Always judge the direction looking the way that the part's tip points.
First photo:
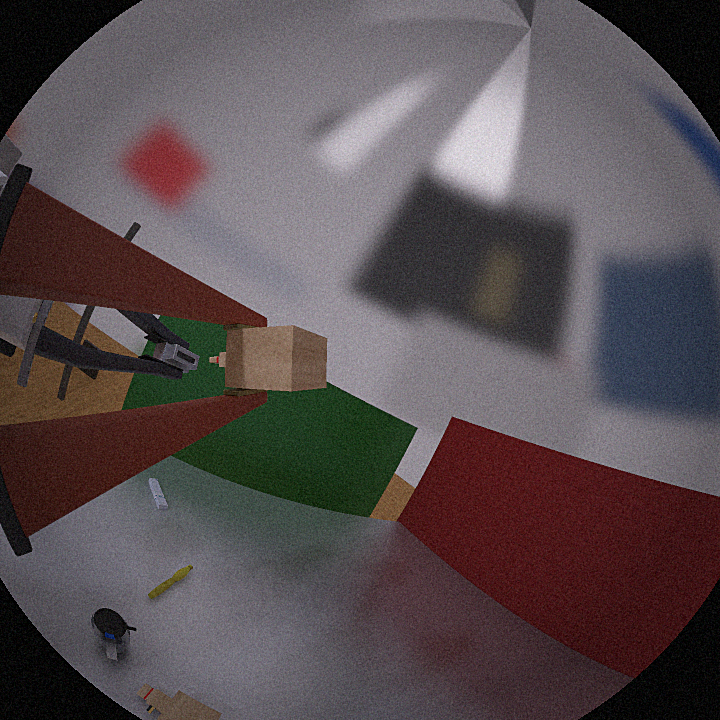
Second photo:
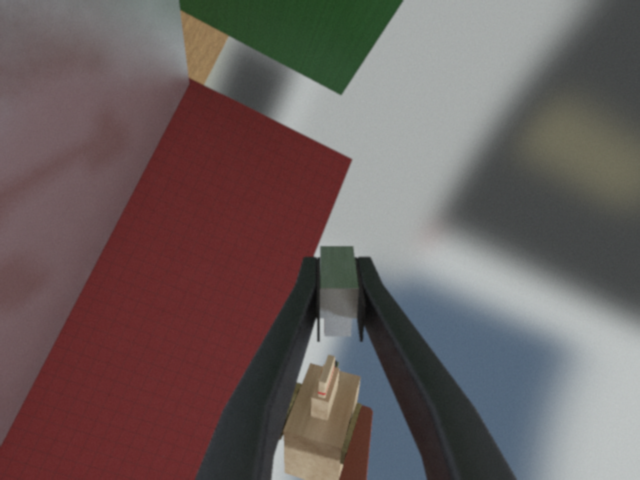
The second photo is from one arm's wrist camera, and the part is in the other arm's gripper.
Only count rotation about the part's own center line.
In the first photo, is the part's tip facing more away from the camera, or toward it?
away
